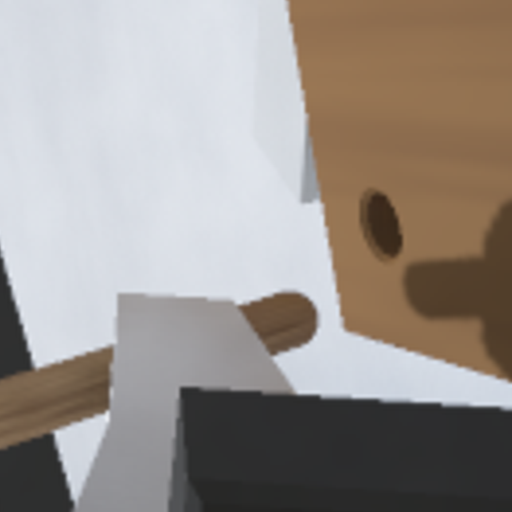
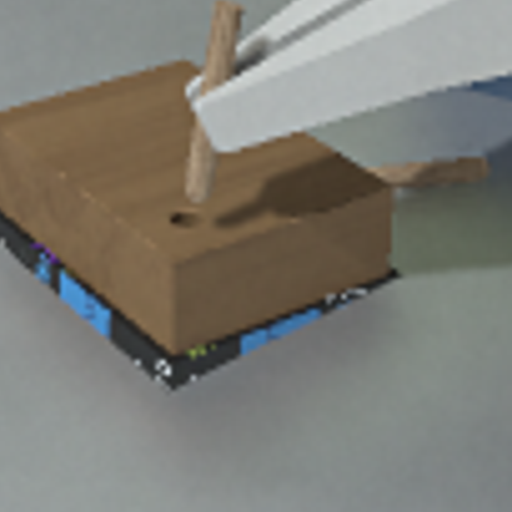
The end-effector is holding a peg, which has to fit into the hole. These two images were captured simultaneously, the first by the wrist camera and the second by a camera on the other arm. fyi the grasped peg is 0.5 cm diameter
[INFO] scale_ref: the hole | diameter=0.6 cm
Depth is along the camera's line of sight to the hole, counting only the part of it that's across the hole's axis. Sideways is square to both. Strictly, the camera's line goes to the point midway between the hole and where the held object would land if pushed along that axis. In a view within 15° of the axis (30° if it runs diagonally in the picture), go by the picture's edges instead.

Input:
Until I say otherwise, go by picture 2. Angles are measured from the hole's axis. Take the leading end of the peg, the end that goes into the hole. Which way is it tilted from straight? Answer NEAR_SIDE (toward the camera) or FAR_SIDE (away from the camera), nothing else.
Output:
NEAR_SIDE
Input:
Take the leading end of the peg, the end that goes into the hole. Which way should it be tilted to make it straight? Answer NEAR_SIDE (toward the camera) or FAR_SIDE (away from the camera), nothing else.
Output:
FAR_SIDE
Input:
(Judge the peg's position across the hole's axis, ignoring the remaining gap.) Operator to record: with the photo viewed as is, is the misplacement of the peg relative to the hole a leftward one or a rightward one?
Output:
Rightward
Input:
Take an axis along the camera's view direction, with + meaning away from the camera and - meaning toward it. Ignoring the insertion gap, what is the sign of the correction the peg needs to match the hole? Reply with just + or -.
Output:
+
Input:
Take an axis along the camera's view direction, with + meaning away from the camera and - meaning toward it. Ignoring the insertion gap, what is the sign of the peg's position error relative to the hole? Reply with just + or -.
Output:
-
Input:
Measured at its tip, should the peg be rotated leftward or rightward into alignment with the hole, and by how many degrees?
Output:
Rightward, 8.4°
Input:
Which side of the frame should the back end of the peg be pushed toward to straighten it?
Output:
Left
